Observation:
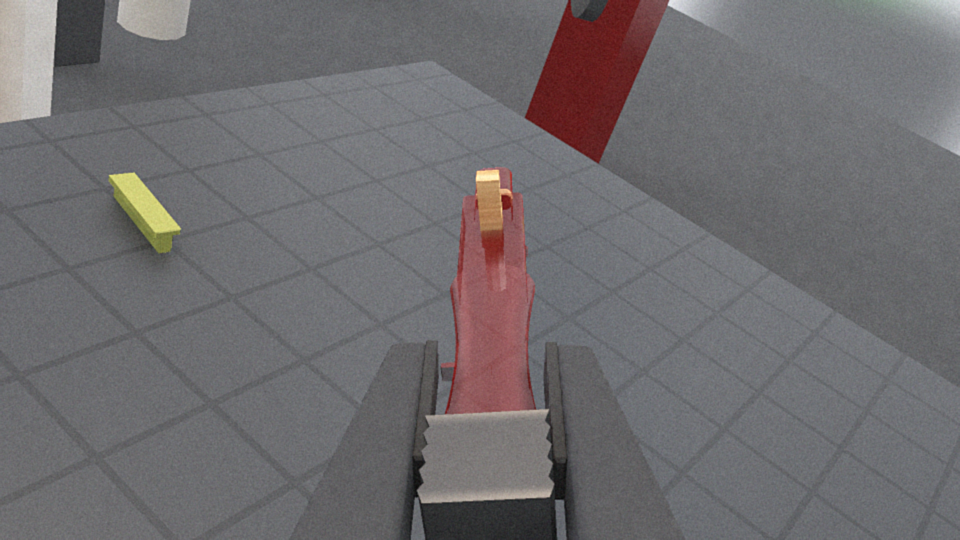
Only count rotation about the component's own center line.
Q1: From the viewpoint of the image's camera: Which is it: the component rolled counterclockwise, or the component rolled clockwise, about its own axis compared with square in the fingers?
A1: Counterclockwise

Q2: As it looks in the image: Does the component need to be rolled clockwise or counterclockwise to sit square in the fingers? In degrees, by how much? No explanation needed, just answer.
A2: 5 degrees clockwise
